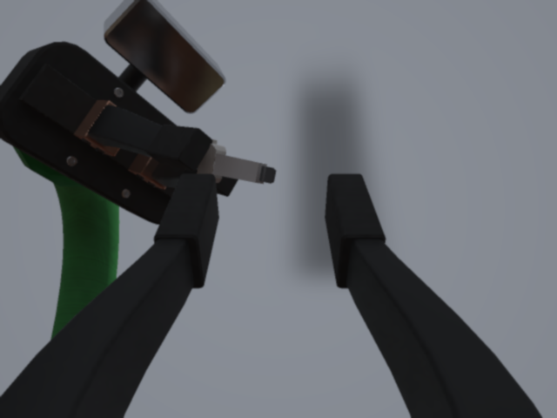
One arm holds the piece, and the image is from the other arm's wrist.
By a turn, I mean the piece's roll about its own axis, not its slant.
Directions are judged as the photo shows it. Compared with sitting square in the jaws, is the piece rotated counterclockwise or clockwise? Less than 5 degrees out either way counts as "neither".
counterclockwise
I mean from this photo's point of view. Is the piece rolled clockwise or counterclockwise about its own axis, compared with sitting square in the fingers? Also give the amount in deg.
24 degrees counterclockwise
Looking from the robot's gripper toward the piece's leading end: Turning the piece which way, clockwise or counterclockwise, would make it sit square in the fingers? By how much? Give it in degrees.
24 degrees counterclockwise
